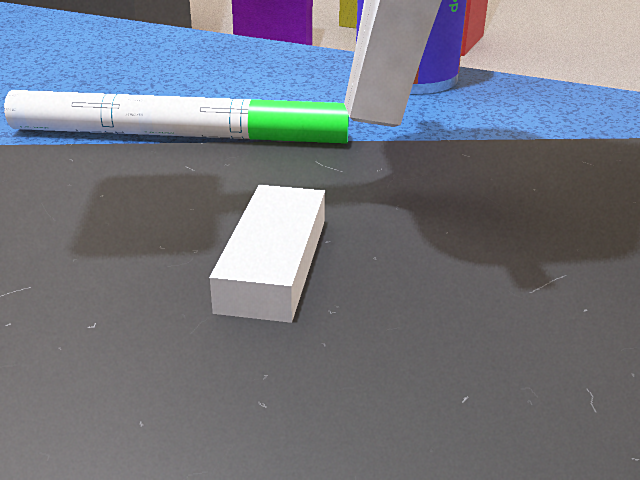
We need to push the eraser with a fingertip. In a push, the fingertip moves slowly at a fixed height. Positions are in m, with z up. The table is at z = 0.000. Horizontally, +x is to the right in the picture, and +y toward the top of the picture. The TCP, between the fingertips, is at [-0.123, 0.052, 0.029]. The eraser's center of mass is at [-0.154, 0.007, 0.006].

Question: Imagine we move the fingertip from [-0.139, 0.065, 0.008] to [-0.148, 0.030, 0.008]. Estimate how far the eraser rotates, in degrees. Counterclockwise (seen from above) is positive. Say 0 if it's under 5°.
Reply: 0
